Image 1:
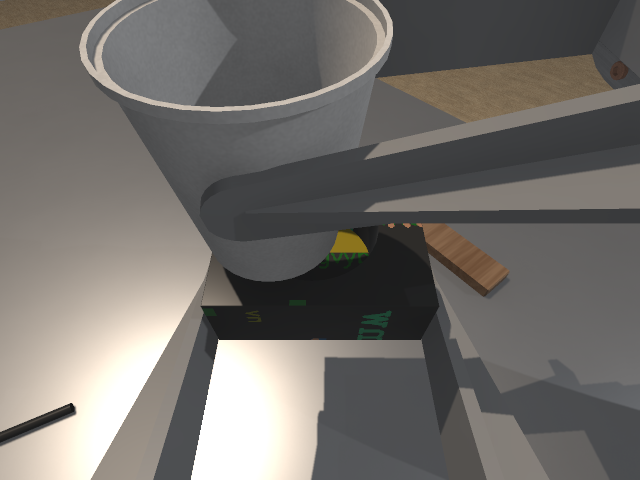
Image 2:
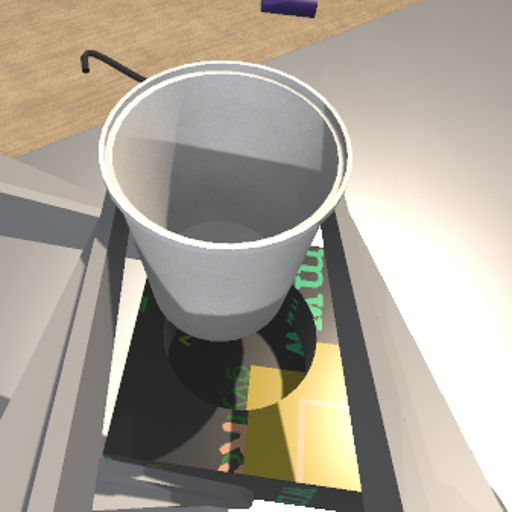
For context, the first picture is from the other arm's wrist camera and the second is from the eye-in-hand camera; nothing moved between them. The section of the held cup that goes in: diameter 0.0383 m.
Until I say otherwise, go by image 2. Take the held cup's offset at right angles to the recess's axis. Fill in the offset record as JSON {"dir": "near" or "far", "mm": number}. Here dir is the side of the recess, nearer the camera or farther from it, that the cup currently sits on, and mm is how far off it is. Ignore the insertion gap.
{"dir": "far", "mm": 12}

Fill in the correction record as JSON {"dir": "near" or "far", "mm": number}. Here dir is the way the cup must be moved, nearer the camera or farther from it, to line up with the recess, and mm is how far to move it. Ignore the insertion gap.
{"dir": "near", "mm": 12}

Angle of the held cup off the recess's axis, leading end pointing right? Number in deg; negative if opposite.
0

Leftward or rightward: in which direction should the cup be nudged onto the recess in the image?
Rightward

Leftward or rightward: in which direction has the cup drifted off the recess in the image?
Leftward
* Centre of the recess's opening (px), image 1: (312, 223)
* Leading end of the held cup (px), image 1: (273, 225)
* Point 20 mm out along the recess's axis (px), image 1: (311, 179)
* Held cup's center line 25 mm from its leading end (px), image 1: (263, 161)
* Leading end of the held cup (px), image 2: (219, 276)
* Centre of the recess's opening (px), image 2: (240, 330)
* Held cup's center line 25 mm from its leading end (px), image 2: (222, 226)
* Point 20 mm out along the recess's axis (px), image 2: (244, 296)
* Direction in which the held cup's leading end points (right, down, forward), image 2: [-0.04, 0.67, 0.74]
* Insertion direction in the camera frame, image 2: [-0.04, 0.67, 0.74]
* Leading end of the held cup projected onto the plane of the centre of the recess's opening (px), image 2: (219, 290)
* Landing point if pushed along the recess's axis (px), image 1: (276, 242)
